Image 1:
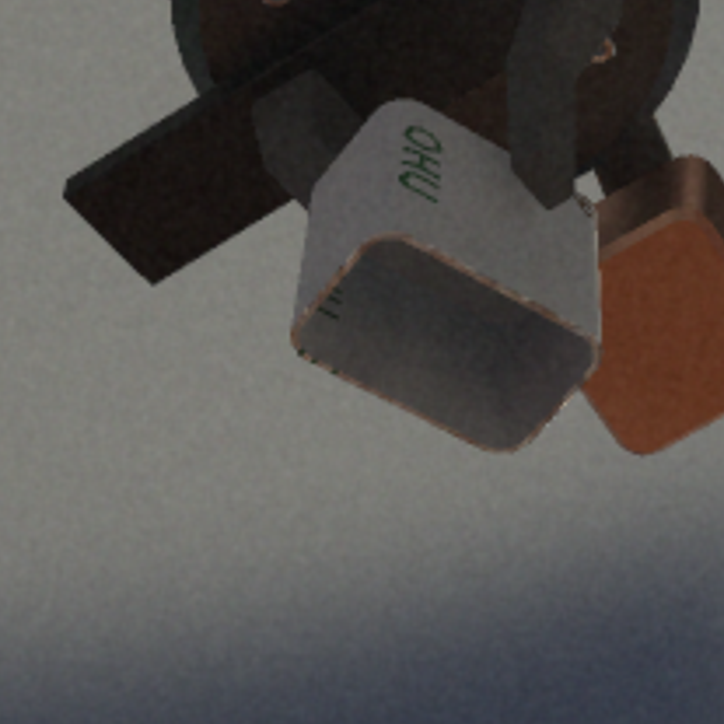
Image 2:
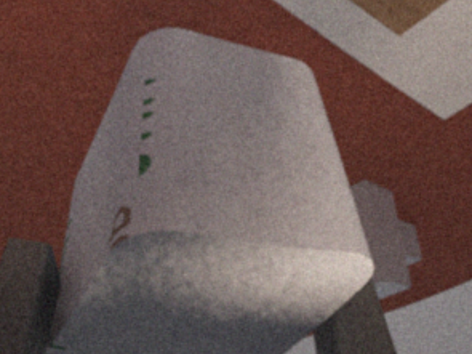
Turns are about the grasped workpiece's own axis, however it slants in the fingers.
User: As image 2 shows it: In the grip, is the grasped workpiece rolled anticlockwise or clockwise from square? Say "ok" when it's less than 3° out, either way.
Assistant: clockwise

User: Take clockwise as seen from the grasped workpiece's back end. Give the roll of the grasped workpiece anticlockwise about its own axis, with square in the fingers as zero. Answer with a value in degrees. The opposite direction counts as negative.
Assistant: -20

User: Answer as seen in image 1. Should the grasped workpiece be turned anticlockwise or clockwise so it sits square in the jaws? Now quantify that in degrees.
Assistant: clockwise, 20°

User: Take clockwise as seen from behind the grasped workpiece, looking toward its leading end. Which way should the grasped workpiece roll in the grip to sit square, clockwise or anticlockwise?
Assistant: anticlockwise
